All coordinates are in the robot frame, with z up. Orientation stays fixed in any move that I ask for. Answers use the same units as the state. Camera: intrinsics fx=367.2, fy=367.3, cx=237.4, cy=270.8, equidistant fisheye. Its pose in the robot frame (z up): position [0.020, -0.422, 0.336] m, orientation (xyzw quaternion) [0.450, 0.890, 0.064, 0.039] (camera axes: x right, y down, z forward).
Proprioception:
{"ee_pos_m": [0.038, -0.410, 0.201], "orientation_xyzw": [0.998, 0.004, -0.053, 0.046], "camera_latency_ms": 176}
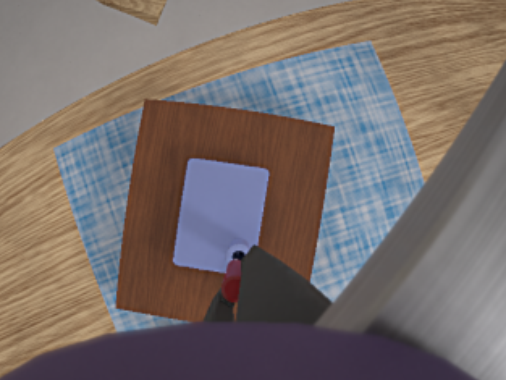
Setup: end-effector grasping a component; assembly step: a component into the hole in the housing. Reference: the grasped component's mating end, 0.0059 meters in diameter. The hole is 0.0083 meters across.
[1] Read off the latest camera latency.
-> 176 ms

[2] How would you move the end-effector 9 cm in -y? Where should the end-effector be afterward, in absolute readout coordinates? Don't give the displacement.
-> [0.038, -0.500, 0.201]
